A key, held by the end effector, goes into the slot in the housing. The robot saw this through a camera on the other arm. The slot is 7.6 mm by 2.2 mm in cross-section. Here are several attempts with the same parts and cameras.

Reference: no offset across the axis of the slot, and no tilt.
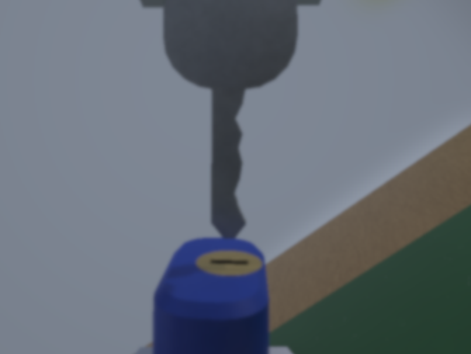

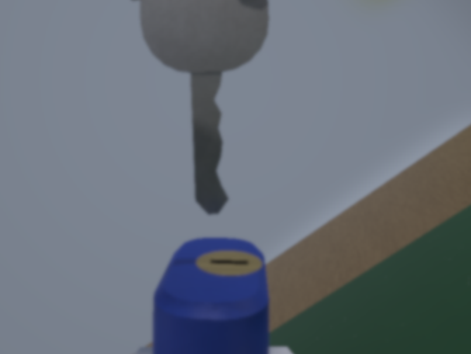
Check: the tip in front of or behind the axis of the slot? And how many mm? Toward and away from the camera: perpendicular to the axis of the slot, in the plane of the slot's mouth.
behind, 4 mm
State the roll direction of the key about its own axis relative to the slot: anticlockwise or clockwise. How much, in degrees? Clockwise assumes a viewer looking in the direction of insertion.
anticlockwise, 9°
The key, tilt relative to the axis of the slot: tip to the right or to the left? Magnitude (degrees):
right, 3°
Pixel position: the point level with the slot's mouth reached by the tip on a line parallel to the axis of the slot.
[212, 255]

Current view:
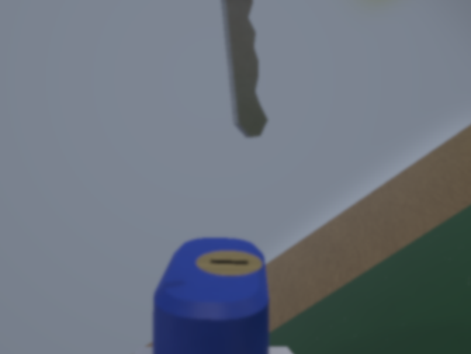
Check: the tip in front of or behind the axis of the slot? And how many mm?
in front, 2 mm
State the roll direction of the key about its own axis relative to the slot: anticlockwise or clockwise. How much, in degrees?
anticlockwise, 33°
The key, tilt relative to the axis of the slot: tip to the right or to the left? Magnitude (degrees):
right, 6°
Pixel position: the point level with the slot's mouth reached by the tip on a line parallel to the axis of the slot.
[253, 267]

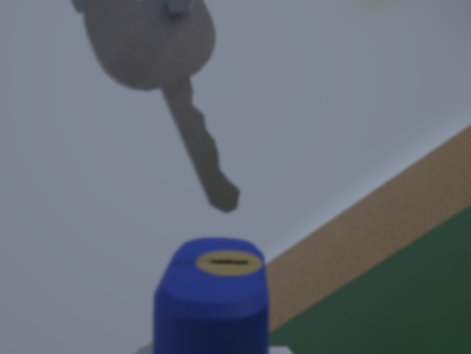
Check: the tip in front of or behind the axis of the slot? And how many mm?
behind, 4 mm
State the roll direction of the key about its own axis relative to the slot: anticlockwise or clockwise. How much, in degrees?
anticlockwise, 25°
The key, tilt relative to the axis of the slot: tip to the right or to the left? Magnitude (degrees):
right, 24°
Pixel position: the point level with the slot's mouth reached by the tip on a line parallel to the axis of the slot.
[230, 256]

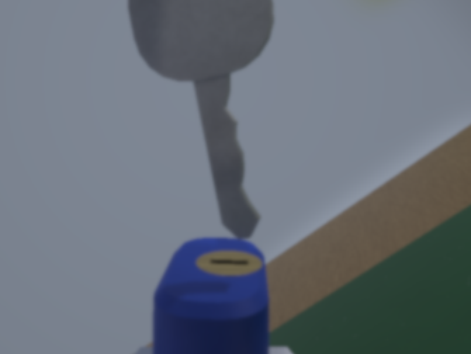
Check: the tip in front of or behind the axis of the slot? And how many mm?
in front, 8 mm
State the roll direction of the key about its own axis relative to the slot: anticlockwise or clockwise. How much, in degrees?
clockwise, 14°
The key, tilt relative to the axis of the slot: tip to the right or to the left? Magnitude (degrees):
right, 12°
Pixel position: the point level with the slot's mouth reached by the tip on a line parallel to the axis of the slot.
[245, 279]

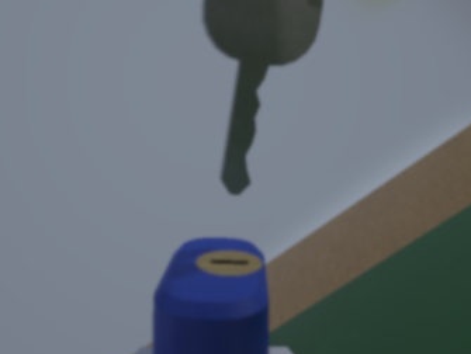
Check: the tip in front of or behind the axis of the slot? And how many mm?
behind, 10 mm
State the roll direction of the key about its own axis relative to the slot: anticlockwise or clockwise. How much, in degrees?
anticlockwise, 19°
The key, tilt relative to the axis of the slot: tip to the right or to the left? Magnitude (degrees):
left, 9°
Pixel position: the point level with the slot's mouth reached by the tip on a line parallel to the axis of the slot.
[233, 245]

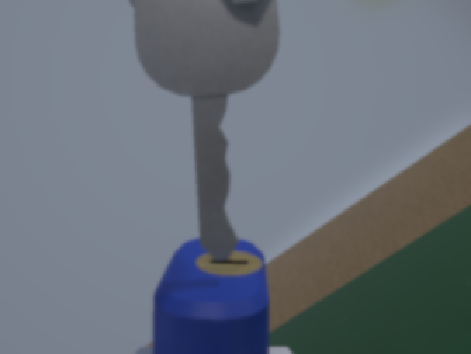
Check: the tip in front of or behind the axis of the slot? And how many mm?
in front, 8 mm
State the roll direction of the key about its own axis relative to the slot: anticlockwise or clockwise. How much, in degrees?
0°
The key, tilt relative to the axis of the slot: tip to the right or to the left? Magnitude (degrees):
right, 4°
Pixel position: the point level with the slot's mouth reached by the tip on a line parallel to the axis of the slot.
[221, 279]

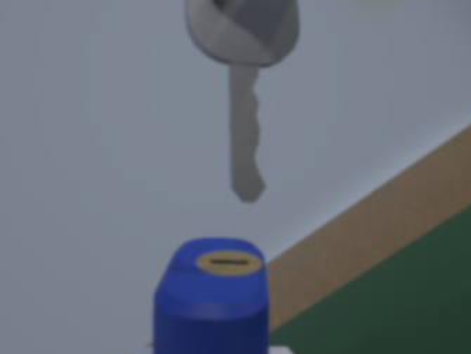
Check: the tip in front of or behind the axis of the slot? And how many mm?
0 mm
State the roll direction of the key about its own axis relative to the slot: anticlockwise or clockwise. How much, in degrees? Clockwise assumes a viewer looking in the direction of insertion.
anticlockwise, 20°
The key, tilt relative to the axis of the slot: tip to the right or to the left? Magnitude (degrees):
right, 1°
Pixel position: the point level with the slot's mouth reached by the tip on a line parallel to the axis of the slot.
[249, 263]
